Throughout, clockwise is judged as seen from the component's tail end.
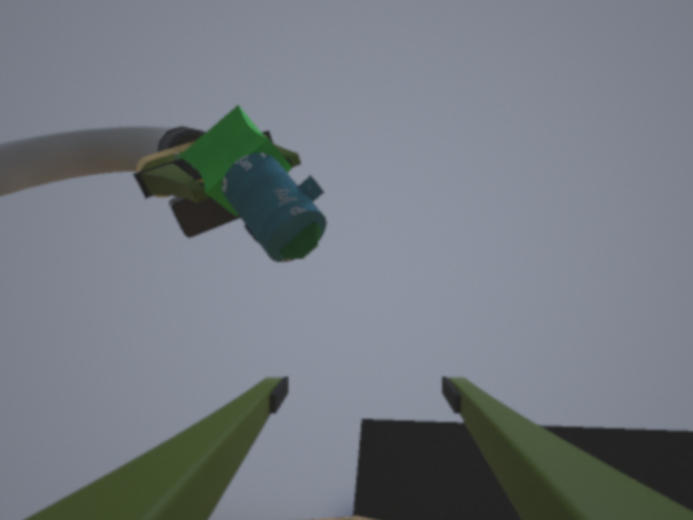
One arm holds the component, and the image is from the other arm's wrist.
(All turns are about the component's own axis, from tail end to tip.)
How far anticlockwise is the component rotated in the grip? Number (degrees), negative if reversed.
-26

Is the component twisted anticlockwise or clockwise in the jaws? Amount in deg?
clockwise, 26°
